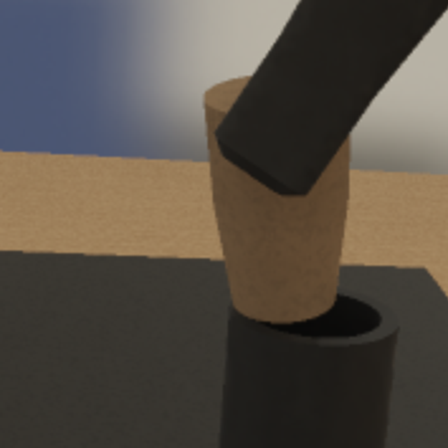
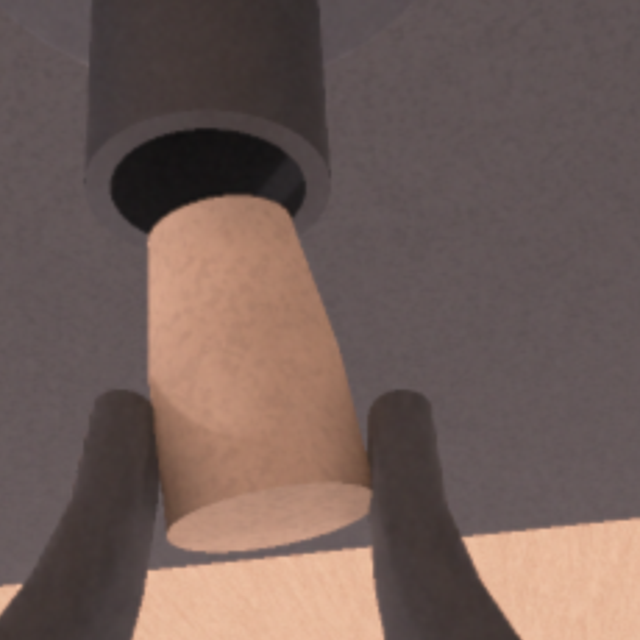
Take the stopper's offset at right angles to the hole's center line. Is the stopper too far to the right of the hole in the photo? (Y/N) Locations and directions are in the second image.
Y
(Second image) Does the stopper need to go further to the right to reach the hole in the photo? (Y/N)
N
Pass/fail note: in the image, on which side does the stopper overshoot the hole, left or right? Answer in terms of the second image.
Right
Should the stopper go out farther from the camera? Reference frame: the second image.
No
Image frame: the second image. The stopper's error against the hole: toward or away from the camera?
Away
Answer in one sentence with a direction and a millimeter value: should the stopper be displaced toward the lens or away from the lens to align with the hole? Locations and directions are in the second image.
It should be displaced 5 mm toward the lens.
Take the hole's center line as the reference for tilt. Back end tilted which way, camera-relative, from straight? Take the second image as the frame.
Away from the camera.
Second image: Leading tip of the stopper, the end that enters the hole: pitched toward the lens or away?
Toward the lens
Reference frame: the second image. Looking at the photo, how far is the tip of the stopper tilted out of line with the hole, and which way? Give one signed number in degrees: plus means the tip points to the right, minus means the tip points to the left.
-8.4°
